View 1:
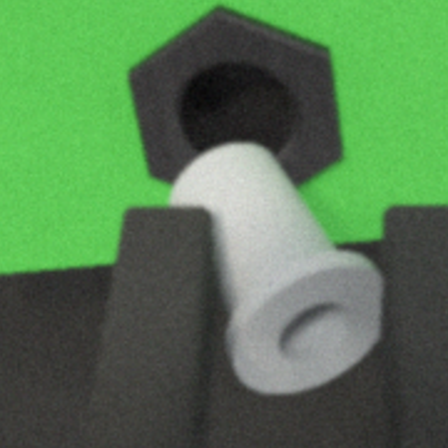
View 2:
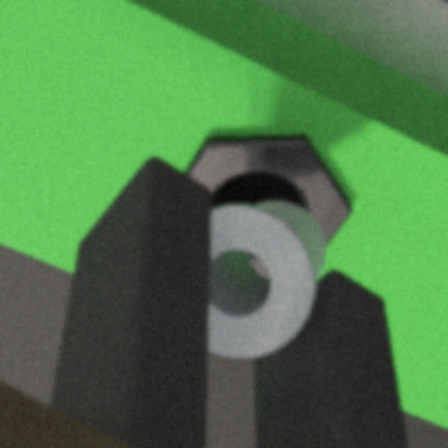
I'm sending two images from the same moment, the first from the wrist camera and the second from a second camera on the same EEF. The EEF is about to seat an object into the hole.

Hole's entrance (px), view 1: (236, 119)
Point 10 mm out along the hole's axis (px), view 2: (260, 263)
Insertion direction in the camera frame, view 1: [0.06, -0.58, 0.81]
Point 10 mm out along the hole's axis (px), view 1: (228, 168)
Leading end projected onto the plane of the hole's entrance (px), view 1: (231, 142)
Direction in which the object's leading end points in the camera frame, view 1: [-0.41, -0.67, 0.62]
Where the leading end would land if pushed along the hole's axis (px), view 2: (273, 203)
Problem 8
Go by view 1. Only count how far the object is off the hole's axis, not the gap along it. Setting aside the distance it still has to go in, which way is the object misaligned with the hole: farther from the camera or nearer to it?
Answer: Farther
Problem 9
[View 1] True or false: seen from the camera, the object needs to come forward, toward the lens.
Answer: True
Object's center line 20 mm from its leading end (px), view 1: (311, 328)
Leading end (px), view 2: (277, 250)
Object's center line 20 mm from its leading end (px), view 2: (238, 282)
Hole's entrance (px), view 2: (256, 215)
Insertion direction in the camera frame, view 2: [0.00, -0.62, 0.78]
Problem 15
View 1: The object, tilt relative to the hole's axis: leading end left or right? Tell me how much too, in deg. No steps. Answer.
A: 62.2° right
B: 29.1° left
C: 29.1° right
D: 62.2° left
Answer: B
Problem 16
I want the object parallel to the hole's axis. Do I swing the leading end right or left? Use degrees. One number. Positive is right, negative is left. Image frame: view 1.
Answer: 29.1
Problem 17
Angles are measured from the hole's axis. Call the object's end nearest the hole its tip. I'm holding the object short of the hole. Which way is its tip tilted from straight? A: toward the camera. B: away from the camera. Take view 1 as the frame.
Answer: A
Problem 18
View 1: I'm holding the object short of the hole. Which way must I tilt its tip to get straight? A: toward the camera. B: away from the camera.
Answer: B
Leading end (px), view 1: (224, 191)
